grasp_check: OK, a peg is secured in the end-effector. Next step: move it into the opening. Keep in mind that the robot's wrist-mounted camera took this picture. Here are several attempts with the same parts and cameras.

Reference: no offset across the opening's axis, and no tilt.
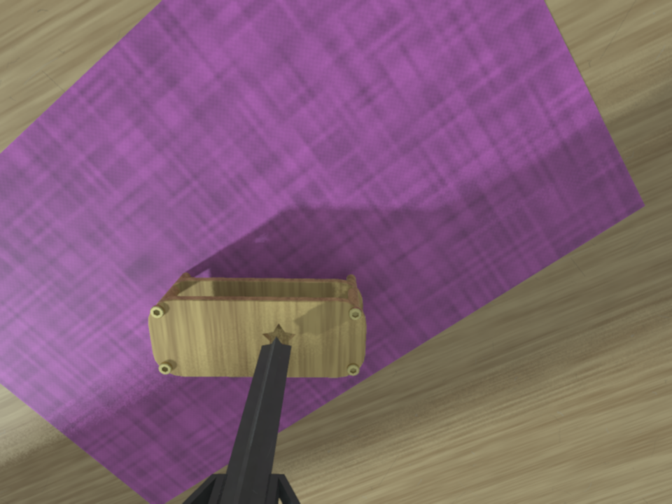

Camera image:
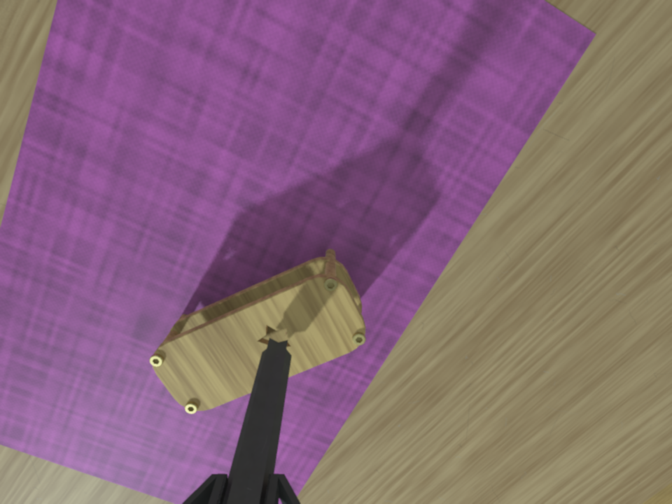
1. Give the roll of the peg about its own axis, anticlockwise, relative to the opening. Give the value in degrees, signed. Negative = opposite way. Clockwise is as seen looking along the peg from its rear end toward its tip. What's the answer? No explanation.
2.4
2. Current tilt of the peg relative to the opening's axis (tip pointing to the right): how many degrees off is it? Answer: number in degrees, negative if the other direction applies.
0.0
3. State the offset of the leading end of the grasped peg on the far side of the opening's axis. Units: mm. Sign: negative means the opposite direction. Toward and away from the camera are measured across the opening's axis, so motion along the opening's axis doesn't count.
1.1

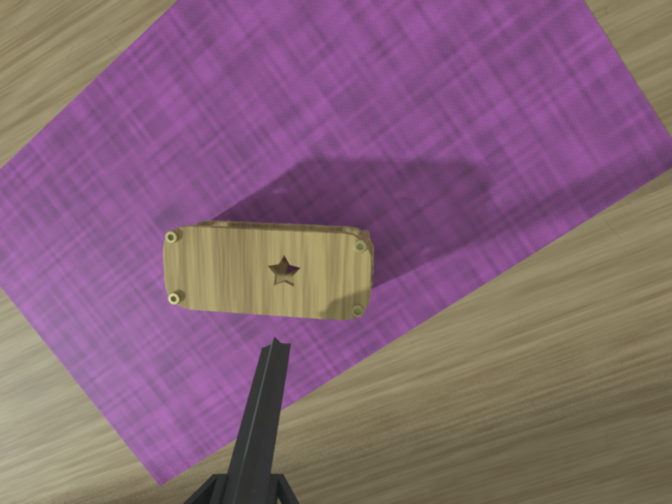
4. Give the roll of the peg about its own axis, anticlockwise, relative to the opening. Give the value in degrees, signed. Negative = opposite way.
9.8
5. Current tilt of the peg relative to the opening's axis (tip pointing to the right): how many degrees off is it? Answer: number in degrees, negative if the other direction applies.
-8.0
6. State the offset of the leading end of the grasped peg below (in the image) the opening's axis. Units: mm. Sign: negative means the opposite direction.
31.6

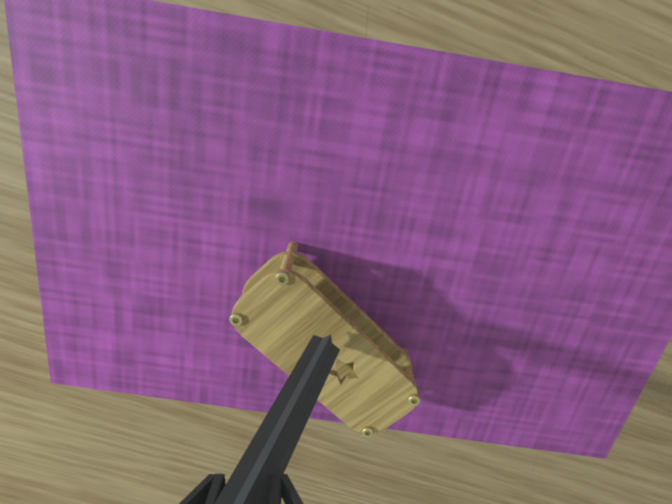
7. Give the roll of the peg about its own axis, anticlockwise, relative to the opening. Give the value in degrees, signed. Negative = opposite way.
23.1
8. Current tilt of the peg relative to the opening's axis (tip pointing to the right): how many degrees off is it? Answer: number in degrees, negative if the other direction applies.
15.1
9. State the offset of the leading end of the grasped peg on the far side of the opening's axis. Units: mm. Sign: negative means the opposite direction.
-20.8

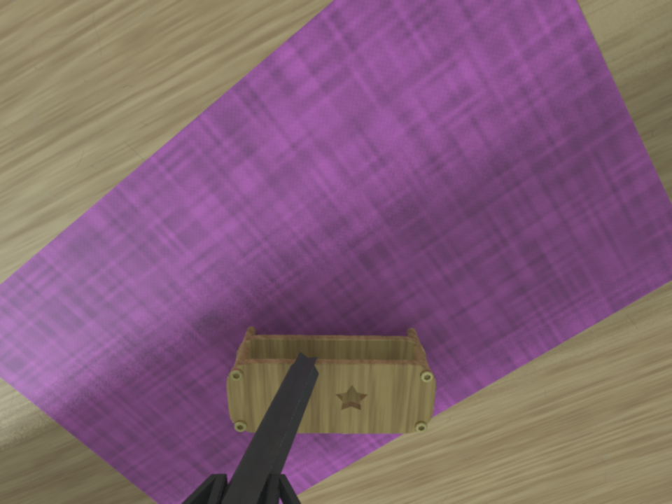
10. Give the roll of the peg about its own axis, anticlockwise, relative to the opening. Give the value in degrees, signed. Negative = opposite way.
23.8
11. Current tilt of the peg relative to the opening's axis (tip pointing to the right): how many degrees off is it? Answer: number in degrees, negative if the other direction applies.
9.8
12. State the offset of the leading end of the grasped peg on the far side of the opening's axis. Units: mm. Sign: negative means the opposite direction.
-23.1

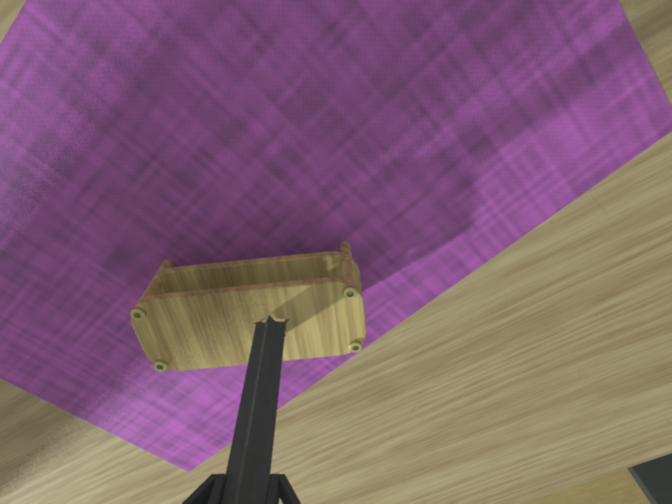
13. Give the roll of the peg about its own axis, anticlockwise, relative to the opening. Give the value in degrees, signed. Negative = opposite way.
0.0
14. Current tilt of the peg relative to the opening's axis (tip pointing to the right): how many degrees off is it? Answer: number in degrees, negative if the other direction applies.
-0.2
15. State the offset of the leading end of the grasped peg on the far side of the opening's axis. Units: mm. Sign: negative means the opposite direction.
0.0

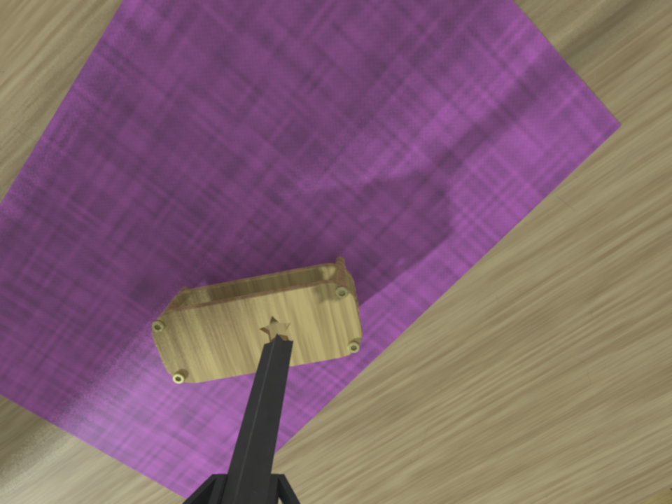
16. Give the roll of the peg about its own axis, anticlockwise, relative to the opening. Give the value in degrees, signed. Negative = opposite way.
-3.6
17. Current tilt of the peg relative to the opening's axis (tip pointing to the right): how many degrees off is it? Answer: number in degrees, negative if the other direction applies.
0.3
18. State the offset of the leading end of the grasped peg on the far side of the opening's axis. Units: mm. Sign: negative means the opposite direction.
-2.5
